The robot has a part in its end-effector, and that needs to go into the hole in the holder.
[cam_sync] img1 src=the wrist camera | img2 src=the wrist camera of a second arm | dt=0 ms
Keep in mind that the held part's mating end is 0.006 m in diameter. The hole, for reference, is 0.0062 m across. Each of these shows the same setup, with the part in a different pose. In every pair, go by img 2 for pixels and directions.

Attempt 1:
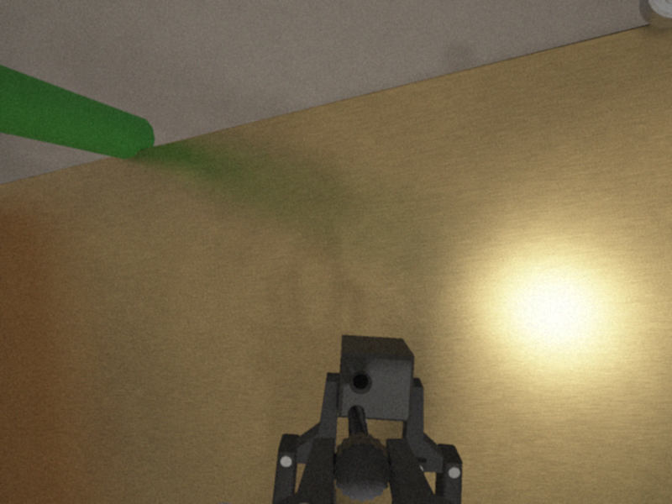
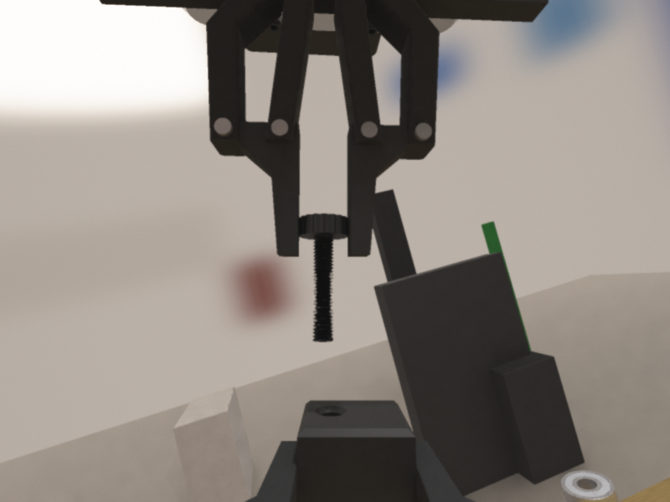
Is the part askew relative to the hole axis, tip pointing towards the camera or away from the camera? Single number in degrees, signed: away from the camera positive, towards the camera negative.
-1

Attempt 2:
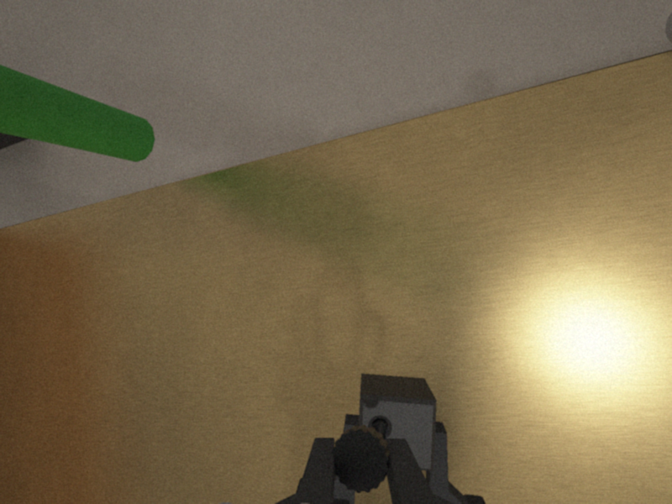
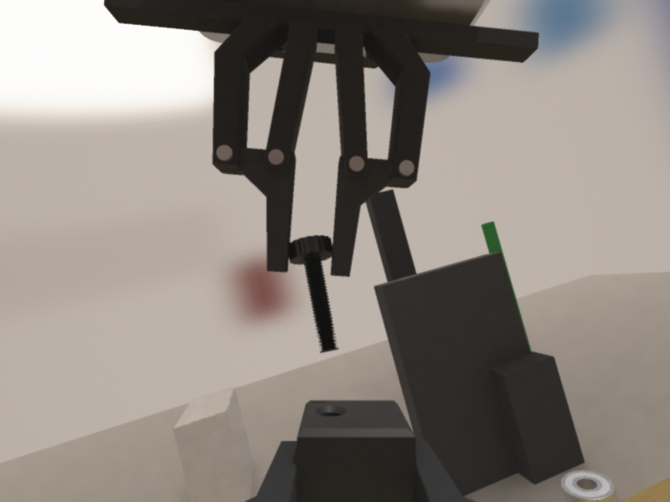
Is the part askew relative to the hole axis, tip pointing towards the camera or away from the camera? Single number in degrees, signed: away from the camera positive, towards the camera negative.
-10

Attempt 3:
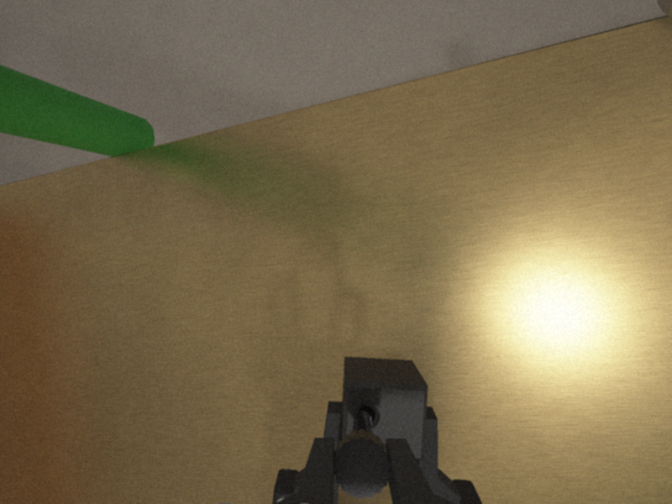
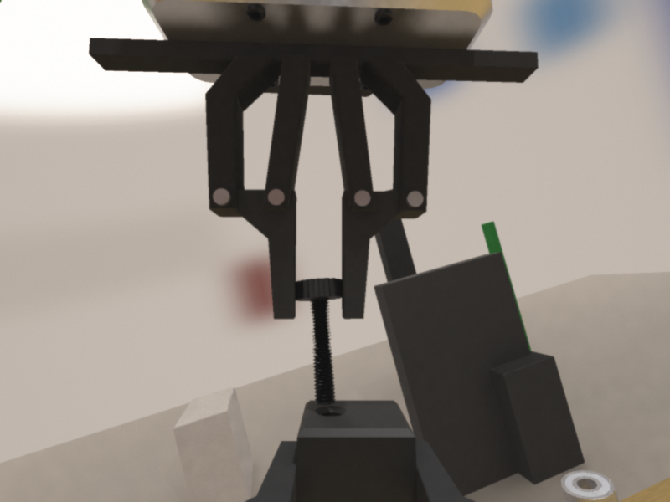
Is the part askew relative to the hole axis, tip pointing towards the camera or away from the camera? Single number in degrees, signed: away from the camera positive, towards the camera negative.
-6

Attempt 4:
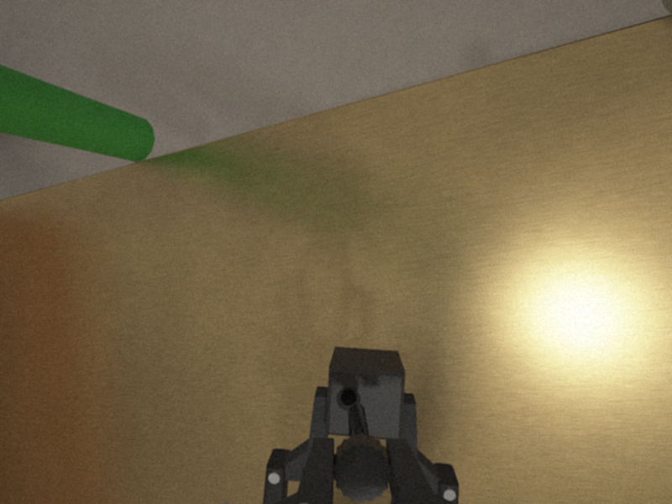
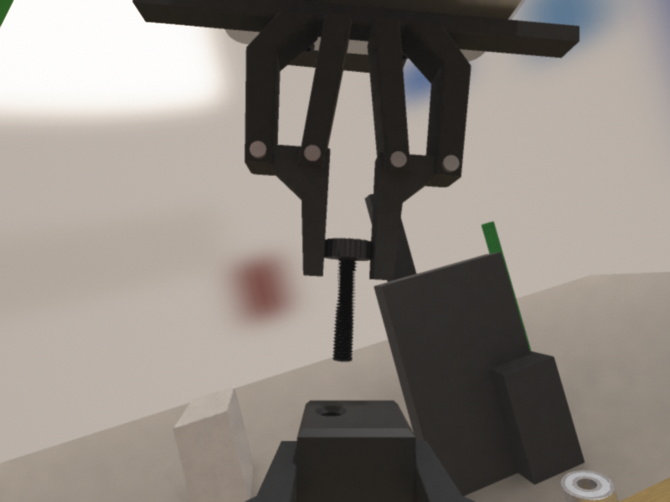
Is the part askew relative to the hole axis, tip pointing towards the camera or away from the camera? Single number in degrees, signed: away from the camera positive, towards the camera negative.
0

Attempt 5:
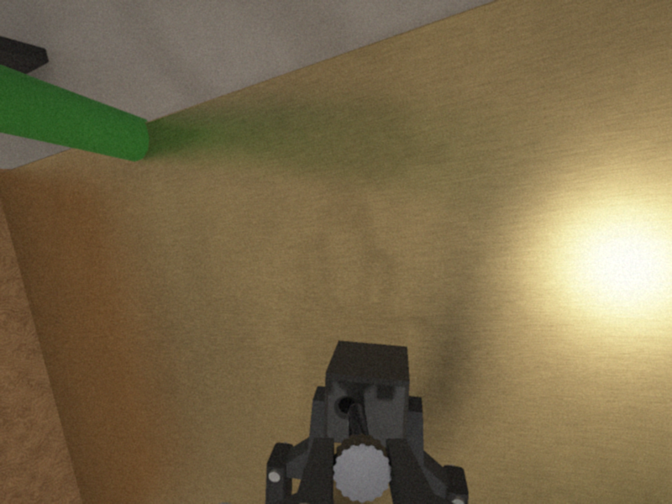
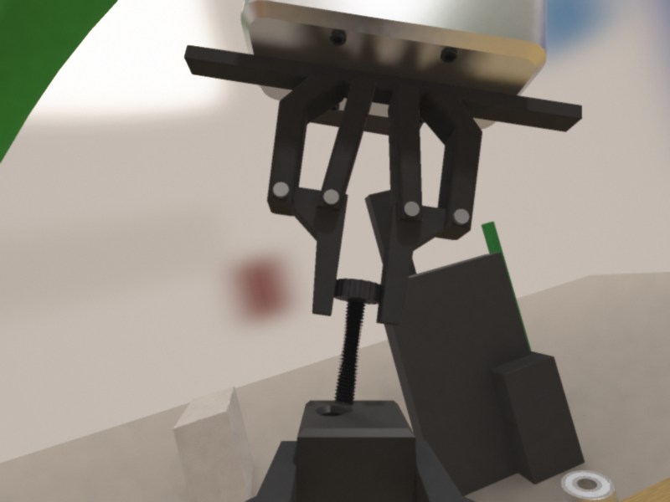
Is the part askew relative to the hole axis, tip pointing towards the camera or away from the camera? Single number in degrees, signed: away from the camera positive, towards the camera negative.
-9

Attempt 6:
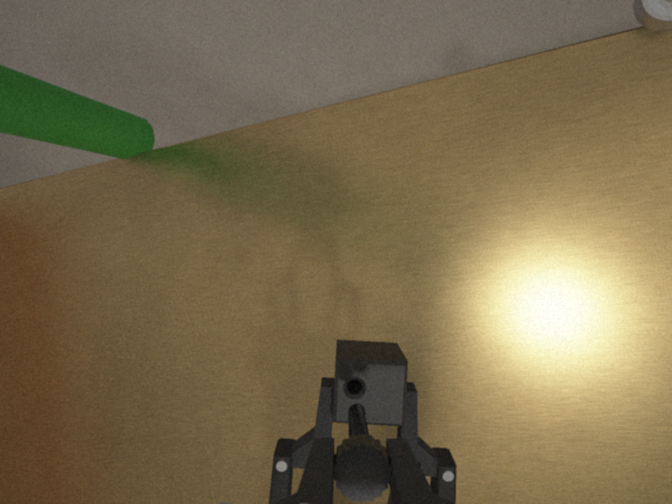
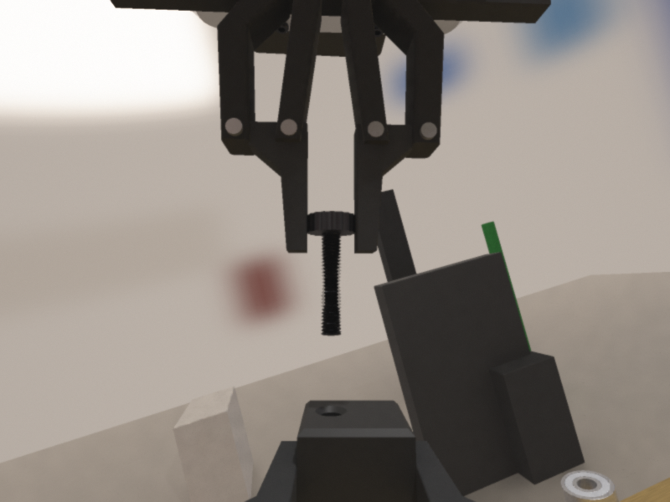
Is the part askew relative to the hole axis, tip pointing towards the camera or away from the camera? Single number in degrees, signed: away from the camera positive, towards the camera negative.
0
